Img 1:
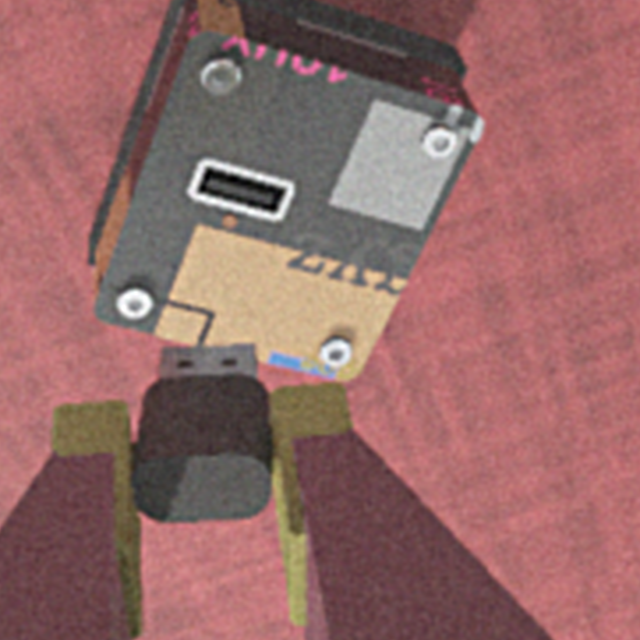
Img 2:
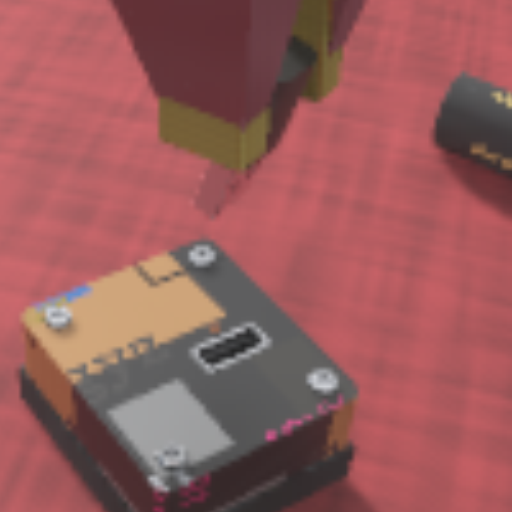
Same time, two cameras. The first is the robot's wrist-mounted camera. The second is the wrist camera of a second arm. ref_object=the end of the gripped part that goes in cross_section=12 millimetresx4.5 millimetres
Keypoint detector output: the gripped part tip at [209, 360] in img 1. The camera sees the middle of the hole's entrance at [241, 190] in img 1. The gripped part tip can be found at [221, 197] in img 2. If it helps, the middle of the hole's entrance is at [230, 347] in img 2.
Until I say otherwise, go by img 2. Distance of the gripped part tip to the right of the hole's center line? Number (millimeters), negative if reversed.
-4.5

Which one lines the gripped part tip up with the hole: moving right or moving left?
Right

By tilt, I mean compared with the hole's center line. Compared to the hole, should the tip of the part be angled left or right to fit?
Right.

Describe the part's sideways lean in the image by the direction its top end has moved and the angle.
Right, 14°

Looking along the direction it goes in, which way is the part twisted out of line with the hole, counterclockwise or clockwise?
It's twisted 22° counterclockwise out of line.

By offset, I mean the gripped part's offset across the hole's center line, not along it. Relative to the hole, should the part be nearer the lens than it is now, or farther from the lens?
Nearer

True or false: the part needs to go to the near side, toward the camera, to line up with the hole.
True

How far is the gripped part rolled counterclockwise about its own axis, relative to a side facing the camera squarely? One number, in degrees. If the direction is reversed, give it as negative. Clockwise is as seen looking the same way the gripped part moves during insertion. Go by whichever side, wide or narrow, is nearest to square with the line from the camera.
-18

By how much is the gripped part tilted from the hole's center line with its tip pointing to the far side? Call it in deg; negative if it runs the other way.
3

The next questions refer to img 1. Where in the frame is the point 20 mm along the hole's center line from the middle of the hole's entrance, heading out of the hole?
[254, 271]

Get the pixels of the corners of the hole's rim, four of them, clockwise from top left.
[205, 164], [288, 187], [276, 215], [194, 193]

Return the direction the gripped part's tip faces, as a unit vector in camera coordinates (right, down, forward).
[0.06, -0.37, 0.93]

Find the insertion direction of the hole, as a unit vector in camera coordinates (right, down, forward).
[-0.03, -0.57, 0.82]

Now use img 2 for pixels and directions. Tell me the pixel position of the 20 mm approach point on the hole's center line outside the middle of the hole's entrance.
[240, 265]

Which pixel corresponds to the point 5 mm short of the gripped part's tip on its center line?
[230, 176]

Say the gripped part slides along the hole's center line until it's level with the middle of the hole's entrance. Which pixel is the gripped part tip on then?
[210, 307]

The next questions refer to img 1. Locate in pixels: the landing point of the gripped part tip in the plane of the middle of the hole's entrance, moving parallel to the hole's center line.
[199, 245]

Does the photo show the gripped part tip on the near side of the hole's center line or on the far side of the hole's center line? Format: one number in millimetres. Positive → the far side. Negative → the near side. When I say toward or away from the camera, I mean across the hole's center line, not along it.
8.3

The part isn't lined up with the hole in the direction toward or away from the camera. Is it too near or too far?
Too far
